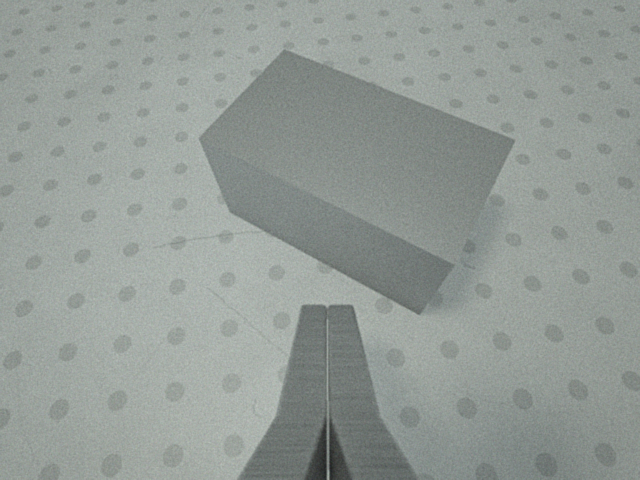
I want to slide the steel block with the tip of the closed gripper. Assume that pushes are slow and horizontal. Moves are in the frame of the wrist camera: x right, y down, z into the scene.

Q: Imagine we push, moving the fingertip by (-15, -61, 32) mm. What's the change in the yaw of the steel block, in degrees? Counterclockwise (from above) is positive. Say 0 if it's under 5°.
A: -34

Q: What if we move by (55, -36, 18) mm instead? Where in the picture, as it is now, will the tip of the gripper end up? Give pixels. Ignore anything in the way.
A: (533, 185)

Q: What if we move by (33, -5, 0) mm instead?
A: (479, 313)
